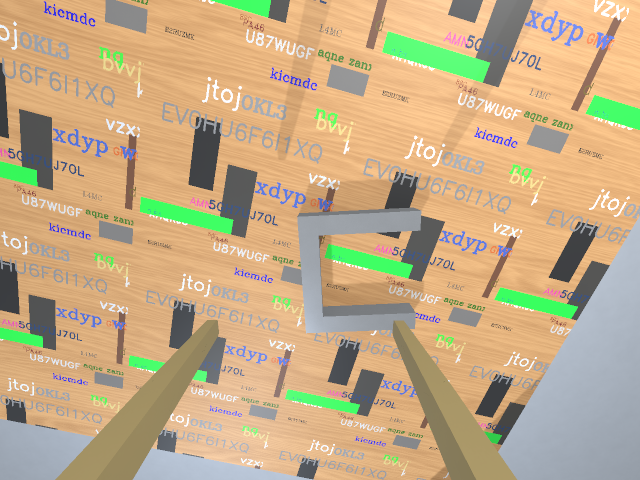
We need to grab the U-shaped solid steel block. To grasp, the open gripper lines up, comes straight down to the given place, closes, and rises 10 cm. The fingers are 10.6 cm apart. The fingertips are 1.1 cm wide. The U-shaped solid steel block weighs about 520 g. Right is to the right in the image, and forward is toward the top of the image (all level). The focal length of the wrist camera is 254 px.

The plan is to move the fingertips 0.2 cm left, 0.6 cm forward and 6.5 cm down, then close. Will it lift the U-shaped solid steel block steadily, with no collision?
Yes.
